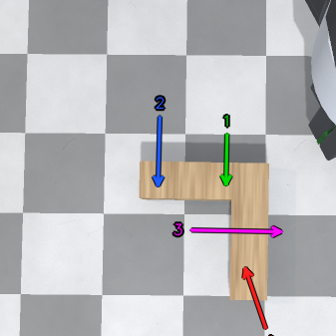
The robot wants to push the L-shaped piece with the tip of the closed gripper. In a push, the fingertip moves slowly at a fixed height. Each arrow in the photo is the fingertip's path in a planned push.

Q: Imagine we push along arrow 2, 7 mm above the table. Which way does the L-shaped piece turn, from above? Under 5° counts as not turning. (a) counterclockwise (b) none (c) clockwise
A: a
